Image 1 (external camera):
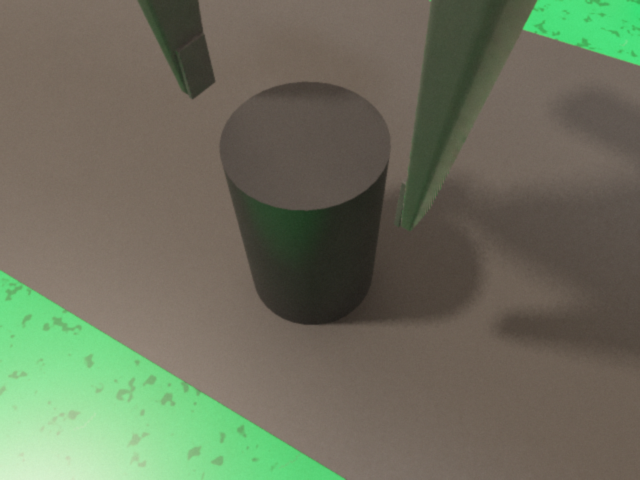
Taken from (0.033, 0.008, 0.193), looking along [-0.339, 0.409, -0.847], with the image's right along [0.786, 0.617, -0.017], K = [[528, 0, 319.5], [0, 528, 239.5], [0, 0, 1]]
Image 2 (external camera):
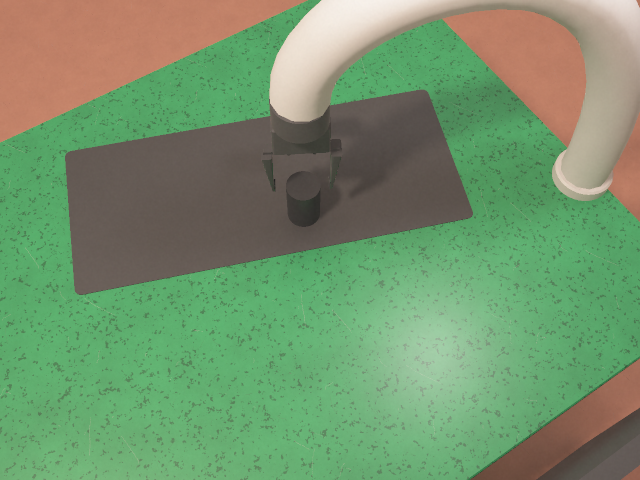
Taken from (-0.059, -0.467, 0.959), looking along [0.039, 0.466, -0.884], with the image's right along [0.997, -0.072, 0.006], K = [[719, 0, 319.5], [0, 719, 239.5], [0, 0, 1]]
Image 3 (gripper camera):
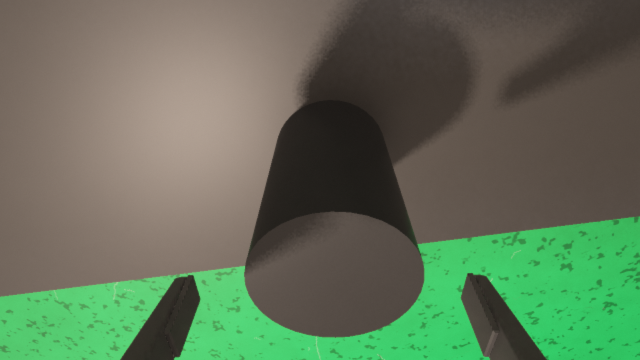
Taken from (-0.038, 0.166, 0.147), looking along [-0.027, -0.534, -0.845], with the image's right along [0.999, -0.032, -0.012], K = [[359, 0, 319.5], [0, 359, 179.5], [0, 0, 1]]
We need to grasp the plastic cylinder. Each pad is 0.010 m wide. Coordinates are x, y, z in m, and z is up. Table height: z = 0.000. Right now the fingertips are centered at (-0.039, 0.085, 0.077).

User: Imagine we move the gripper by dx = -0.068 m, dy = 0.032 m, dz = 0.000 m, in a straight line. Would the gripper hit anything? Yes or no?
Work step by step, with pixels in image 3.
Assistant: Path of the gripper's tip: (329, 285) to (48, 197)
Height above the table: 0.077 m to 0.077 m
After 0.013 m, a finger hits the plastic cylinder at (422, 278).
Answer: Yes

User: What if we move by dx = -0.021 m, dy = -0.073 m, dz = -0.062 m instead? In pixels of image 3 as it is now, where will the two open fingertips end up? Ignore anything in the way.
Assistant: (221, 289) and (361, 289)

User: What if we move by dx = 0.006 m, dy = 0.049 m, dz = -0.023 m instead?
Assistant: (206, 93) and (490, 88)

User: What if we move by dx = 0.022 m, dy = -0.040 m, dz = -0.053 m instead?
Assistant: (295, 255) and (458, 254)

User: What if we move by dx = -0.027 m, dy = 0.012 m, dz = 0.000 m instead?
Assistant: (88, 256) and (367, 254)
